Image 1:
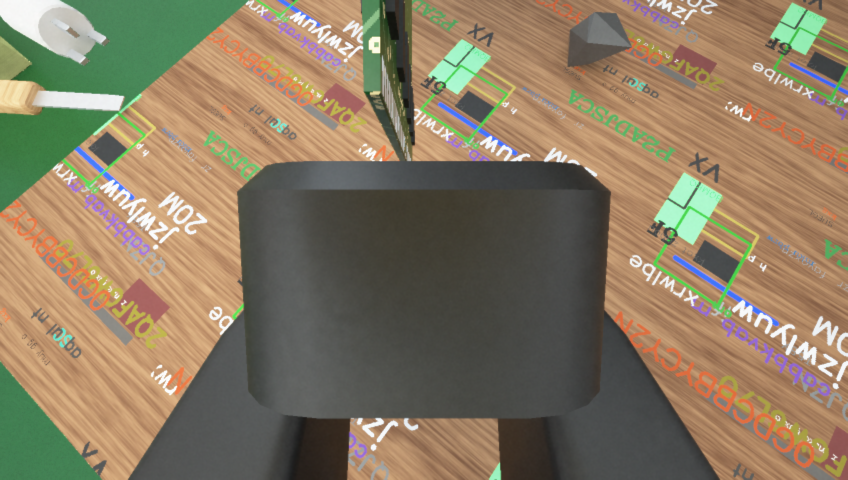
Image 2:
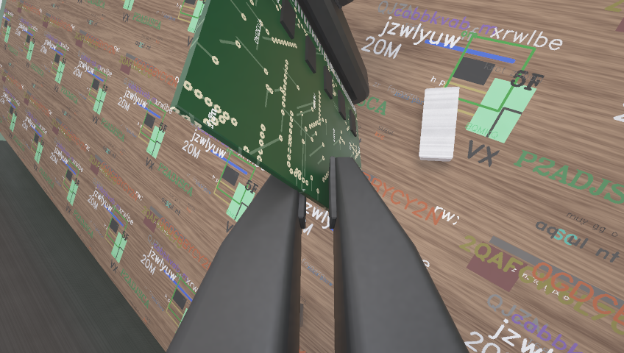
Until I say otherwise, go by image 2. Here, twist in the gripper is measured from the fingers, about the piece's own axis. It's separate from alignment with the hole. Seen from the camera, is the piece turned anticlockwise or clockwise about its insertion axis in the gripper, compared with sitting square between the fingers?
Anticlockwise
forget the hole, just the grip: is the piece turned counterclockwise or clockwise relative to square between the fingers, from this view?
counterclockwise
